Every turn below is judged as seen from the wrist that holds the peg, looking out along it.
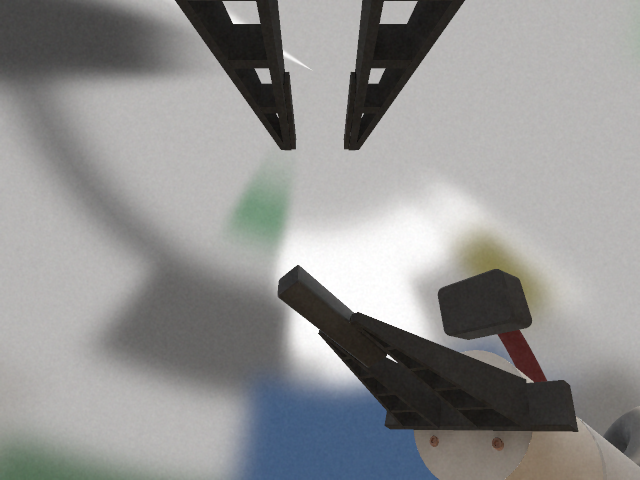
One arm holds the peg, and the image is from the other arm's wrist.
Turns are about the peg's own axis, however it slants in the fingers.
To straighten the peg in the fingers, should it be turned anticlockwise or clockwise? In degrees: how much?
anticlockwise, 27.7°
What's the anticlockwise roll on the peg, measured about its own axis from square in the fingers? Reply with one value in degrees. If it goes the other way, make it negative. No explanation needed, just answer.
-27.7
